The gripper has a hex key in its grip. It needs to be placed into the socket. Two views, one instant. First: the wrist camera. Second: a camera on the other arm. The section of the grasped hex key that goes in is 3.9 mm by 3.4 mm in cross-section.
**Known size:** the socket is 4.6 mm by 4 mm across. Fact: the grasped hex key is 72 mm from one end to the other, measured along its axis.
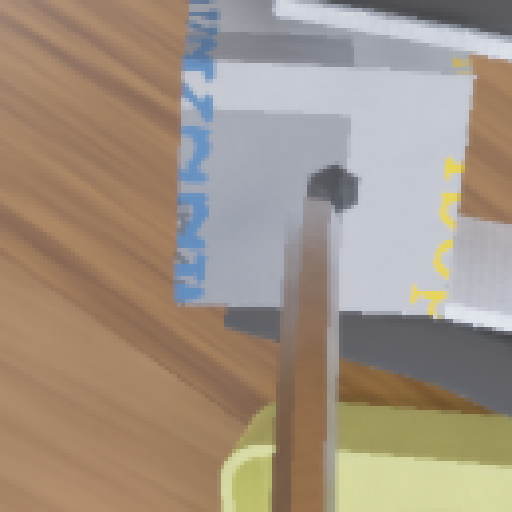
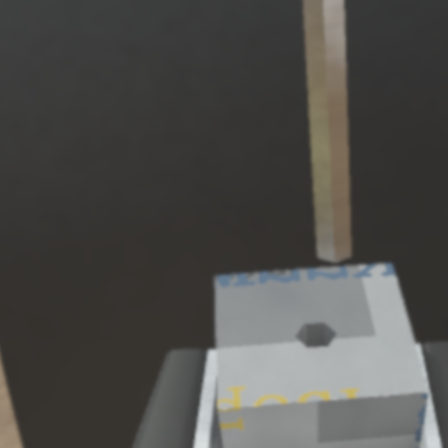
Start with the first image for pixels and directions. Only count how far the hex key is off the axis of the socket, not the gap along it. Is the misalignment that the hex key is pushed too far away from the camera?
No
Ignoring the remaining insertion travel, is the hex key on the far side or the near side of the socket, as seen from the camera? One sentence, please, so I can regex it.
It is on the near side.
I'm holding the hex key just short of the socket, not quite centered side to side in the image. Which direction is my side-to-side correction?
Rightward.
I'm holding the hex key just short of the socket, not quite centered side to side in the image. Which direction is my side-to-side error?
Leftward.
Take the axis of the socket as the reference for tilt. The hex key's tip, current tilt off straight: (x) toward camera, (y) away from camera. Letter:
x
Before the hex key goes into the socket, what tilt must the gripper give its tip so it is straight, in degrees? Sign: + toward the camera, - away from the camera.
-2°
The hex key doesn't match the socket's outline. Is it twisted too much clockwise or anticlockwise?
anticlockwise
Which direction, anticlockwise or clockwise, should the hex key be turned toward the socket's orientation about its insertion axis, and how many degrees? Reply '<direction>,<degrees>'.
clockwise,24
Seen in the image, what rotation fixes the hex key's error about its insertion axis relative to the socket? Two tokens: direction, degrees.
clockwise 24
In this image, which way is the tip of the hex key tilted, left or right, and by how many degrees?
Right, 2 degrees
